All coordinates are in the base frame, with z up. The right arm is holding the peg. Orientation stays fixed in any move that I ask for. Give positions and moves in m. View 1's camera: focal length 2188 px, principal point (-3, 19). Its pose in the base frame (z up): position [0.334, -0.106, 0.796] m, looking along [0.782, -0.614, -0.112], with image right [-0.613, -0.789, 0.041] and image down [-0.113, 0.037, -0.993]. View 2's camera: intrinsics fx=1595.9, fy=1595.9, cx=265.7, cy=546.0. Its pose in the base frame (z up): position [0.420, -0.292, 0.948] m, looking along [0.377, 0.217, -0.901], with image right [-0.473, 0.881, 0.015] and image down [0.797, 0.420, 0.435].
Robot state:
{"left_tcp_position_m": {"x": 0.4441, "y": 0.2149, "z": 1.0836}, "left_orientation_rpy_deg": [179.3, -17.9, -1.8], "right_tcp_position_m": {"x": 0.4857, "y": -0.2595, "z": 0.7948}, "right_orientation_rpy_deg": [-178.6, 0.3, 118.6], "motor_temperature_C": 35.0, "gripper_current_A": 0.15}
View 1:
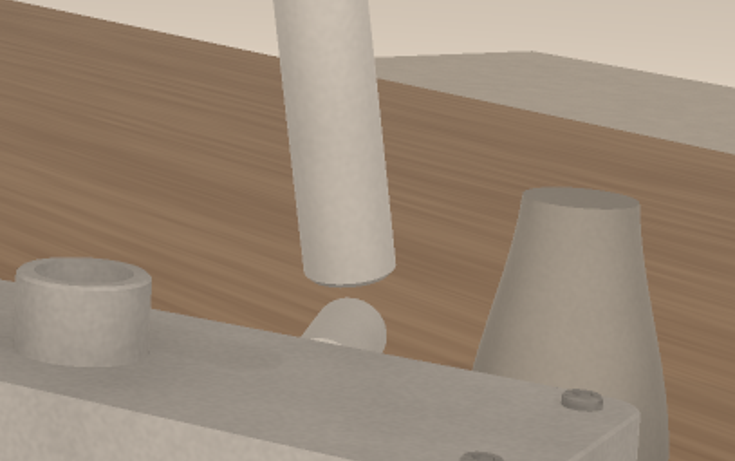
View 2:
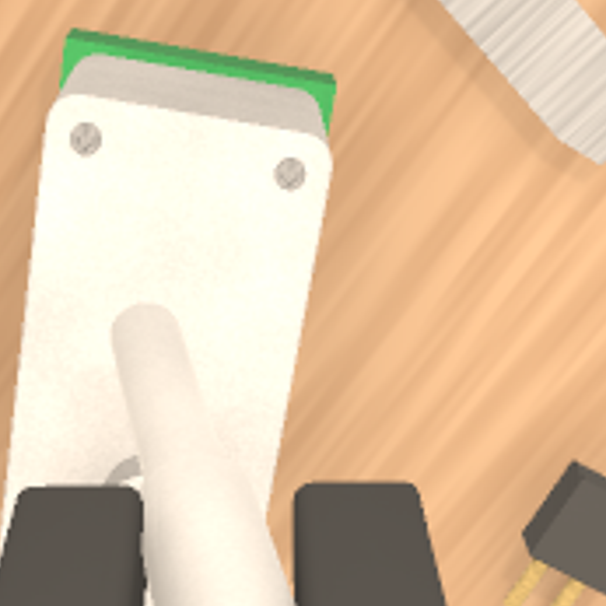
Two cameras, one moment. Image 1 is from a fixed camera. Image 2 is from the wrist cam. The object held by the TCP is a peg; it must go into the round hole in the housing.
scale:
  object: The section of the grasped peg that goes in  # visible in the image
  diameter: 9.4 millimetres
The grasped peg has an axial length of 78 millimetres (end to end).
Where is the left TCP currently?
{"x": 0.4441, "y": 0.2149, "z": 1.0836}

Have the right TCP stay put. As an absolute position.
{"x": 0.4857, "y": -0.2595, "z": 0.7948}
